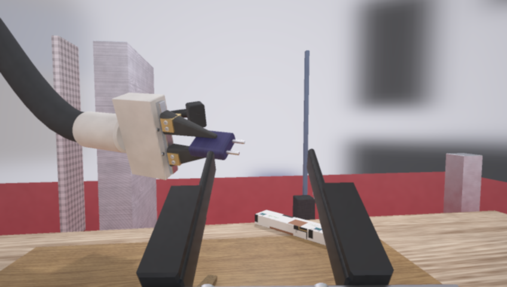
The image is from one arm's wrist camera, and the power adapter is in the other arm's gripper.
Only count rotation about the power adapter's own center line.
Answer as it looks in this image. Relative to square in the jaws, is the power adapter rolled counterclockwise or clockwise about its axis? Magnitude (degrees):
Counterclockwise, 18°
